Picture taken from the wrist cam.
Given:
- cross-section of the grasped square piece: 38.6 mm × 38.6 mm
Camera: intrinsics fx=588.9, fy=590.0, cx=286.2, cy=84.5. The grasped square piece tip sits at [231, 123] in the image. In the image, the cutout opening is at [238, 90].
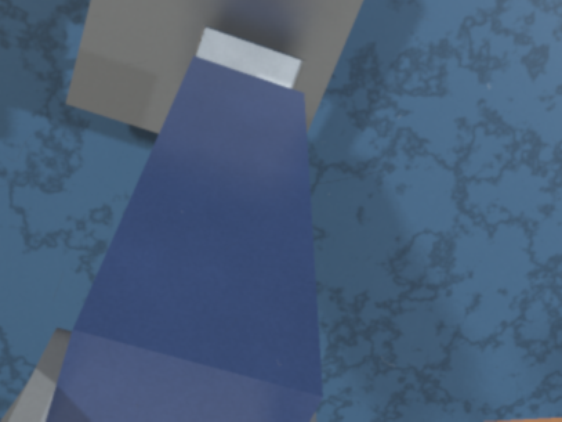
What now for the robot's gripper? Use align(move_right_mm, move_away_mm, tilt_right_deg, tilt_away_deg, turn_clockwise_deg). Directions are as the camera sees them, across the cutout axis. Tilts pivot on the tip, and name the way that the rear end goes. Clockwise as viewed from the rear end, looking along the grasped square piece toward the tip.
align(0.0, 0.0, 0, 0, 0)
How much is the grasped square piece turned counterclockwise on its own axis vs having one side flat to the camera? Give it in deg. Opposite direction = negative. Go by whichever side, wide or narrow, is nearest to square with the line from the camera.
-8
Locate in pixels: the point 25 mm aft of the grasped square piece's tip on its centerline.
[224, 160]
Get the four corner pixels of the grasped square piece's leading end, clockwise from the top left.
[193, 55], [304, 93], [266, 186], [161, 153]
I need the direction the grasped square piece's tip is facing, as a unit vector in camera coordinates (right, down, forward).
[0.00, -0.38, 0.92]
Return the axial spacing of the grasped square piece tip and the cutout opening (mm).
29.5
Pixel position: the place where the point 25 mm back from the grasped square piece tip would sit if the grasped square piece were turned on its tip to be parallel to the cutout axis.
[224, 160]
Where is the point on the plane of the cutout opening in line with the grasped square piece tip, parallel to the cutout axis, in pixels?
[238, 90]
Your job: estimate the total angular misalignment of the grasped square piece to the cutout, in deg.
0
